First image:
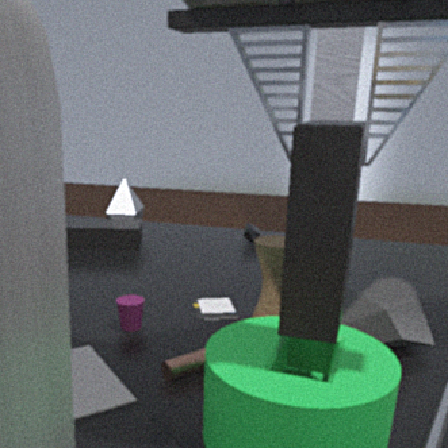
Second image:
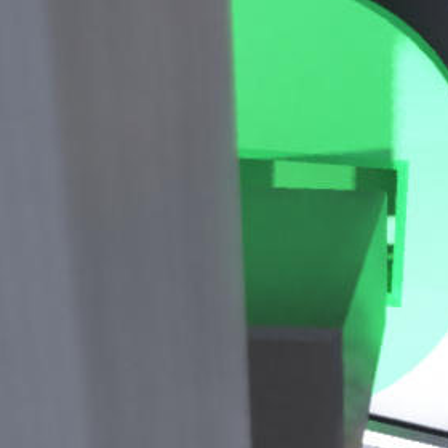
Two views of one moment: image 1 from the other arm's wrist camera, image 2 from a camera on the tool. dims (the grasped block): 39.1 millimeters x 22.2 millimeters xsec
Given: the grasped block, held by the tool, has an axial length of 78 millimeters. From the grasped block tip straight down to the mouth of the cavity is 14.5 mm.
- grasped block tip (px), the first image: (313, 321)
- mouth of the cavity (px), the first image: (306, 352)
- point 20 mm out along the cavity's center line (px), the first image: (311, 308)
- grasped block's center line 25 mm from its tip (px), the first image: (319, 263)
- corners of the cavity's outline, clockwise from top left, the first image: (289, 328), (340, 337), (327, 380), (268, 368)
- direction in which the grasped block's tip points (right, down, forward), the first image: [-0.01, 0.93, 0.36]
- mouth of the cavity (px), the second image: (283, 227)
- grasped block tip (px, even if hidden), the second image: (269, 252)
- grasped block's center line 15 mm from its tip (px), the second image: (253, 274)
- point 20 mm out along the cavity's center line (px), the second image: (264, 252)
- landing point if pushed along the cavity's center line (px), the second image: (283, 233)
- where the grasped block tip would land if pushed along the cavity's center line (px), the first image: (309, 352)
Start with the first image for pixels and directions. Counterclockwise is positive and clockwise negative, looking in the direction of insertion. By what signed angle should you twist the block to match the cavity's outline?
-2°
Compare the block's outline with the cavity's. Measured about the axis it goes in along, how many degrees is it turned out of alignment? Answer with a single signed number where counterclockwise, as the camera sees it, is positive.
+2 degrees
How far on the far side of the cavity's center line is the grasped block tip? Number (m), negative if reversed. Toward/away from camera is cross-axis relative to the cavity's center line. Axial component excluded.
-0.0001
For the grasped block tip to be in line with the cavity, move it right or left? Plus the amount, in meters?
0.0012 m left
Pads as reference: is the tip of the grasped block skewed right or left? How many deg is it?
0 degrees
